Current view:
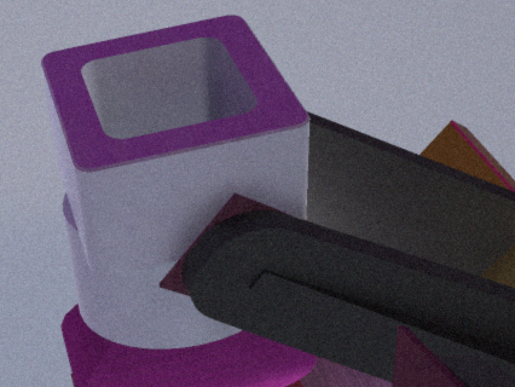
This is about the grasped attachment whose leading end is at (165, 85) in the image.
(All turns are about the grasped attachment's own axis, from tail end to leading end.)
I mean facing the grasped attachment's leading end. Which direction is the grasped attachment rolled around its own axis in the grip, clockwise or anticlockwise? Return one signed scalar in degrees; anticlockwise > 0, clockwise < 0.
-4
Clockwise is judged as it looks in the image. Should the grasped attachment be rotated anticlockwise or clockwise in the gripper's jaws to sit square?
Anticlockwise
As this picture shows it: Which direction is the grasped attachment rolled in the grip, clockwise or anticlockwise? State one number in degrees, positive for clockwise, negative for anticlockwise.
4
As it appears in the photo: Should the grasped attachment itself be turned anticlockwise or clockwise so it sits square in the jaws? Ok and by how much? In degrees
4° anticlockwise
